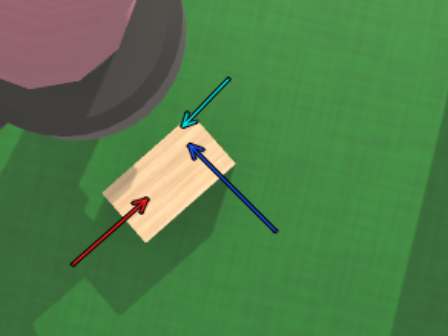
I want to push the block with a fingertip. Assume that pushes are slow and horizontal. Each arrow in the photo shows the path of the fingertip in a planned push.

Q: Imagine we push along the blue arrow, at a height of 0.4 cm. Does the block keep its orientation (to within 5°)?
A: No.
